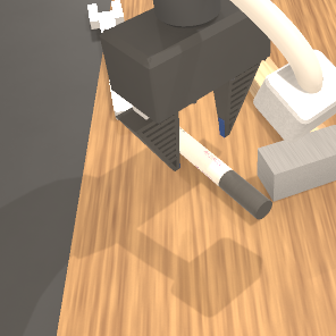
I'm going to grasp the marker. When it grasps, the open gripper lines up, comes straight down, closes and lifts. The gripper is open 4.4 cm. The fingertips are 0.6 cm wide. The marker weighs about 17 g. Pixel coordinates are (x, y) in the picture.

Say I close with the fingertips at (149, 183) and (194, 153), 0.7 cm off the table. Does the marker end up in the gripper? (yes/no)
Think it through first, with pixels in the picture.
Way in: a finger hits the marker at (191, 143).
Answer: no
